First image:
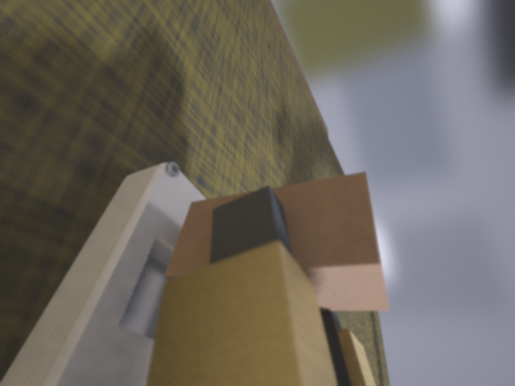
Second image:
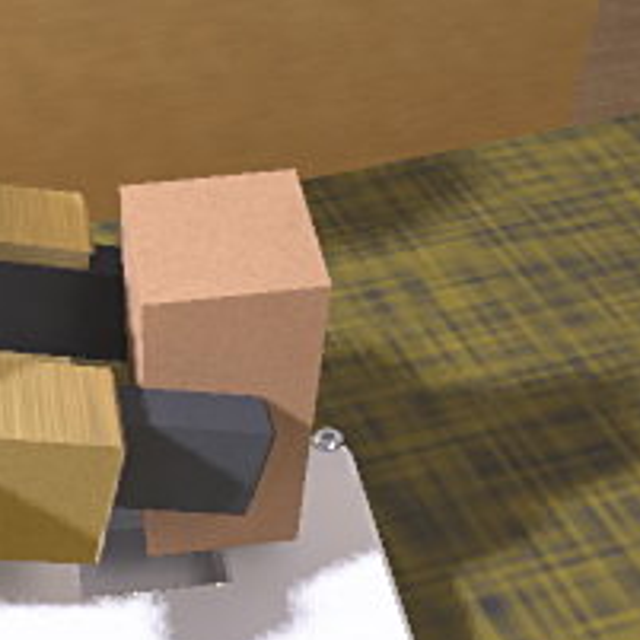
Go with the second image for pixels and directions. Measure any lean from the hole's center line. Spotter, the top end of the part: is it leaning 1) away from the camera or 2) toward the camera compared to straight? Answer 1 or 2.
2
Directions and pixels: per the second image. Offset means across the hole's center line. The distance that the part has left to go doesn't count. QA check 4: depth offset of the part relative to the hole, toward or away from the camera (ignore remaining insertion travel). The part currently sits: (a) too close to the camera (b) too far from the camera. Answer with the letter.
b
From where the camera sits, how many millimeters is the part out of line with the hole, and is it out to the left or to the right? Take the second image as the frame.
14.8 mm, to the right
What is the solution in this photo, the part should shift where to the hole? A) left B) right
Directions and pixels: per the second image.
A
